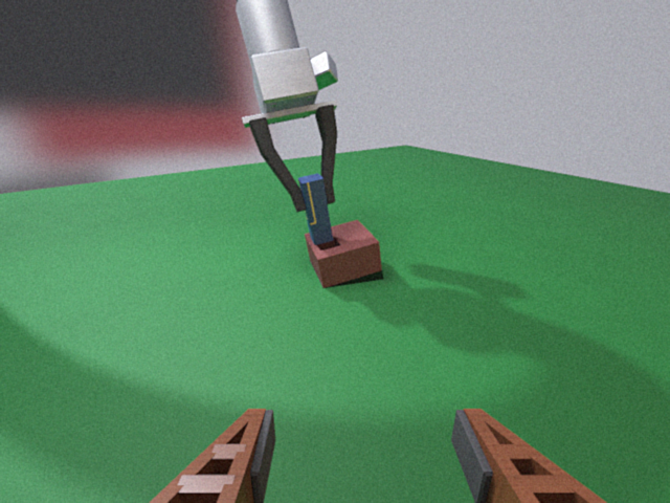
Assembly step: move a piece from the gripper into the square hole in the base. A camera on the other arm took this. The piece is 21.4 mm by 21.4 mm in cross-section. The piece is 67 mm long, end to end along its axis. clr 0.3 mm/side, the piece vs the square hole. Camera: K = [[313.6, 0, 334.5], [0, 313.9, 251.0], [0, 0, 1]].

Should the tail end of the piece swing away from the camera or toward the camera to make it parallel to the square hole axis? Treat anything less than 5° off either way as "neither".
neither
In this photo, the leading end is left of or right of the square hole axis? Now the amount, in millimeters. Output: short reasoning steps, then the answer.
Leading end at (321, 238), square hole at (328, 243)
Gap along the axis ≈ 2.0 mm
Pushed straight in, it lands at (322, 240)
Its miss has a component of 5.5 px left
Scale that way ≈ 0.93 px/mm
Offset = 5.5 / 0.93 = 5.9 mm
=> left, 5.9 mm
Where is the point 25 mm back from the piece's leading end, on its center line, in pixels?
(317, 217)
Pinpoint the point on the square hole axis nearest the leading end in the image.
(327, 241)
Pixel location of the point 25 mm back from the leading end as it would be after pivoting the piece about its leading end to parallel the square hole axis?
(317, 217)
